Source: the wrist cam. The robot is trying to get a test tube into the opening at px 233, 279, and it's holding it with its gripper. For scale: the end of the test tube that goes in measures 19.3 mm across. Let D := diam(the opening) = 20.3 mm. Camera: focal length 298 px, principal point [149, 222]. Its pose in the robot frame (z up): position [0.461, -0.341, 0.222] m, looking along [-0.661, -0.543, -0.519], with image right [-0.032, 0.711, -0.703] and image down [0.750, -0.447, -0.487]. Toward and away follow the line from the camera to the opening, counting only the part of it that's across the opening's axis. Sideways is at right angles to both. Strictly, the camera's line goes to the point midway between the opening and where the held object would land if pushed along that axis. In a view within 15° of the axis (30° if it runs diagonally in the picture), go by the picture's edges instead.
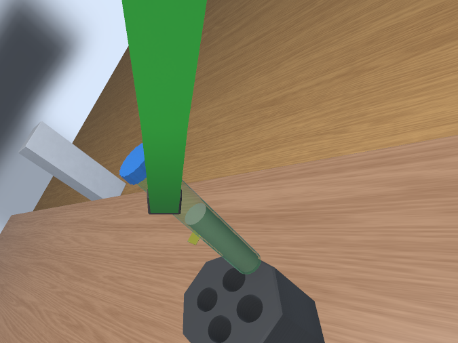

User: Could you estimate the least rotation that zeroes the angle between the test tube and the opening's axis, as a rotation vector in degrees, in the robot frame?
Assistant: [2, 3, 0]
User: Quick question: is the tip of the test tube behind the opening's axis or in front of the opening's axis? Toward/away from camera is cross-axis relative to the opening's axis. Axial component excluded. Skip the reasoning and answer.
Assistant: In front
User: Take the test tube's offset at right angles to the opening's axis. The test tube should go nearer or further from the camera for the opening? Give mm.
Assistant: Further, 7.5 mm.
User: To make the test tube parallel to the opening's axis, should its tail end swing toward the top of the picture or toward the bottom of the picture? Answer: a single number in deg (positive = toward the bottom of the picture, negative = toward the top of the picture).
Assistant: 2.9
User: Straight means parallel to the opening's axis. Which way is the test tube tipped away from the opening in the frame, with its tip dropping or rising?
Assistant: dropping
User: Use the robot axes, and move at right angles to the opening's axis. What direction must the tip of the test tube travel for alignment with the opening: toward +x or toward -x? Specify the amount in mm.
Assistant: 3.9 mm +x
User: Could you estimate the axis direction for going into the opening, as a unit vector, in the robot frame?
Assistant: [0.00, 0.00, -1.00]
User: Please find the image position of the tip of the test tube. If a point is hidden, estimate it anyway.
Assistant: [249, 263]
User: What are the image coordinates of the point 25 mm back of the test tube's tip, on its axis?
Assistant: [230, 246]
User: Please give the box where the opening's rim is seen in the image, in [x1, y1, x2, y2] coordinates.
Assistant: [222, 267, 245, 291]
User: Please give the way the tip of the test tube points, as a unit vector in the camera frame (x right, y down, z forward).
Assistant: [0.68, 0.53, 0.50]
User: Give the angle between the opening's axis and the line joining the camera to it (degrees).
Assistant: 39.9
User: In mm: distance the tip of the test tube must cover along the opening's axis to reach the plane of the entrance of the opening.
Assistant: 6.4 mm
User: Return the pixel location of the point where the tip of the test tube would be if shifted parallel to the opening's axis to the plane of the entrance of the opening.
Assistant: [253, 266]
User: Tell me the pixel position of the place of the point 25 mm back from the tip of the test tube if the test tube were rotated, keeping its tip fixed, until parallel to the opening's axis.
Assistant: [230, 248]
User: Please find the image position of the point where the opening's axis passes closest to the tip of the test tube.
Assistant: [228, 276]
